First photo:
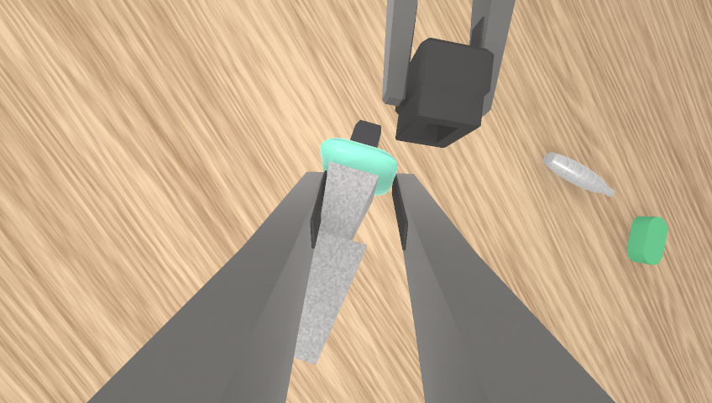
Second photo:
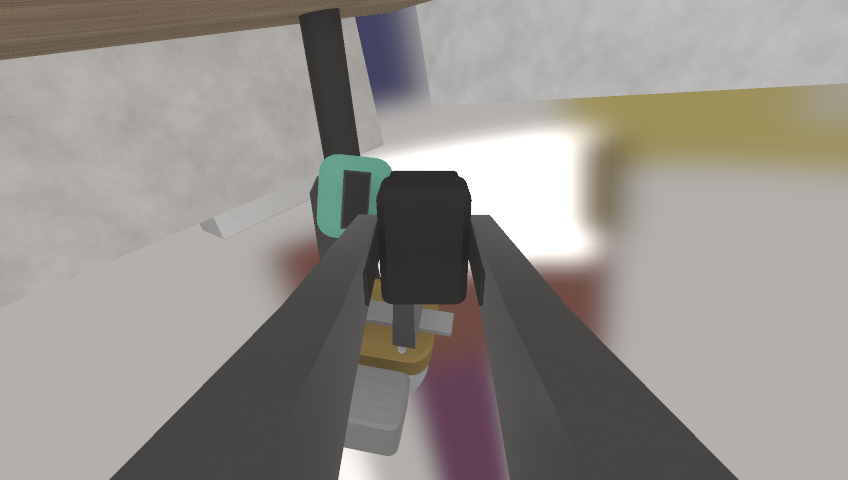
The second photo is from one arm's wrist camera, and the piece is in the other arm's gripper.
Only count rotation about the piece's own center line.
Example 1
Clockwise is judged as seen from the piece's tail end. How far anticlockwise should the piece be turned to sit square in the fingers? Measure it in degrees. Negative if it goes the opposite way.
2
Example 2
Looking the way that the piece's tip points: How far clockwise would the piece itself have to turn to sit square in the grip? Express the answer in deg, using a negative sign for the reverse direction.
-2
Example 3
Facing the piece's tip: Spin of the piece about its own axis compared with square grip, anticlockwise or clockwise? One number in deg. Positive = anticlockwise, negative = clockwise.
2
